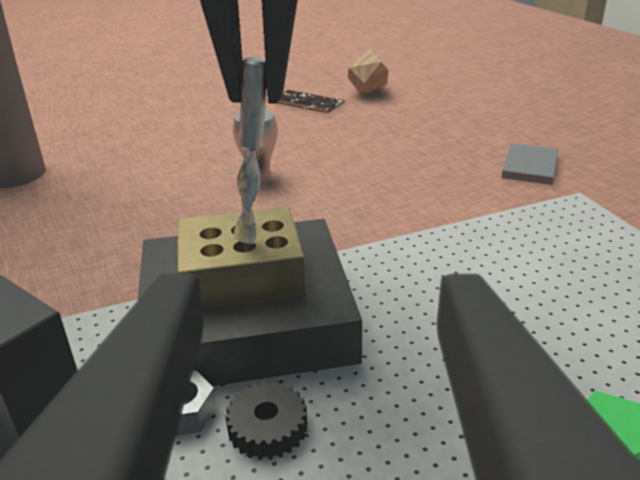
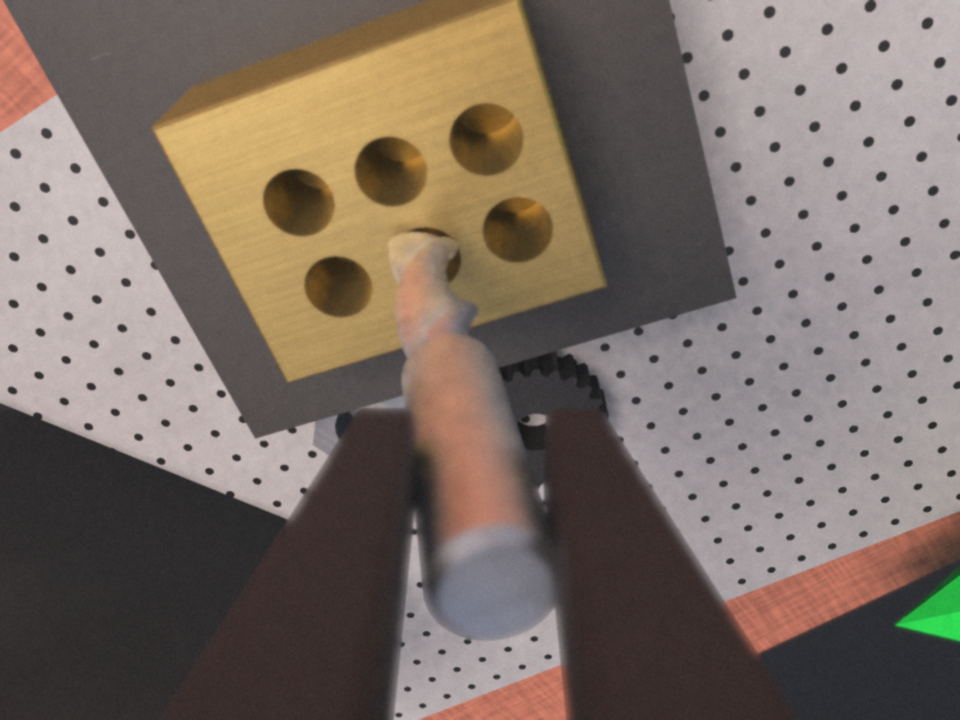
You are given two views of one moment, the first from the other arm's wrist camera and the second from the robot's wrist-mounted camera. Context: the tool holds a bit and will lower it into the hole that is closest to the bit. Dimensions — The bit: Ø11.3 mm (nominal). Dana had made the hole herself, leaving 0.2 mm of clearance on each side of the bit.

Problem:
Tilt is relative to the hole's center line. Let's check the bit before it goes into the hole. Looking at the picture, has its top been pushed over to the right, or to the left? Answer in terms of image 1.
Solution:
Right

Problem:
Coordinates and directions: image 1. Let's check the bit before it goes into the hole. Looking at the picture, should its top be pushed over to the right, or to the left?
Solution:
Left

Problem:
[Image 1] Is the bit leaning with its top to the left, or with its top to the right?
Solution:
Top to the right

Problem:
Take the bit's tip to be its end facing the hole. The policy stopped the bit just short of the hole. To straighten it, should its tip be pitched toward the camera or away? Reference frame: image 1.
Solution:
Its tip should be pitched away from the camera.

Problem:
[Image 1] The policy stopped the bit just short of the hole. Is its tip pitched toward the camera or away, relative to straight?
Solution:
Its tip is pitched toward the camera.

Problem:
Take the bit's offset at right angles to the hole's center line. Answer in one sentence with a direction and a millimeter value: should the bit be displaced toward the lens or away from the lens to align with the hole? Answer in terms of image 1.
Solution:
It should be displaced 3 mm toward the lens.
